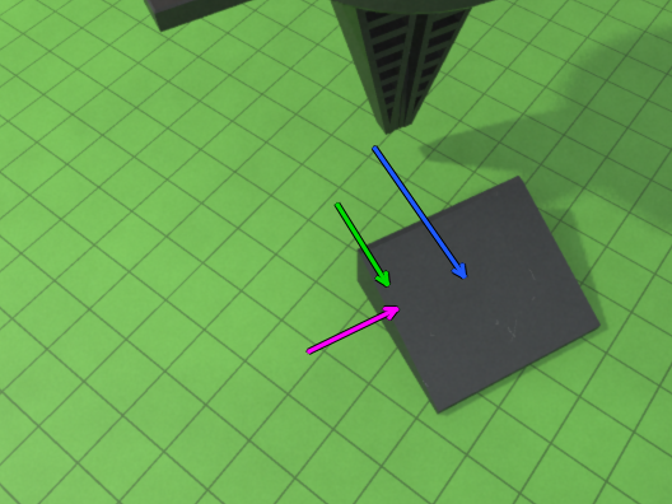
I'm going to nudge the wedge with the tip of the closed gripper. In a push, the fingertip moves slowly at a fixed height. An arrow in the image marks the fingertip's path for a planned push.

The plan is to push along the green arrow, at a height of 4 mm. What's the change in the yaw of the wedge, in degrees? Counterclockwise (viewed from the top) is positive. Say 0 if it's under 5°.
15
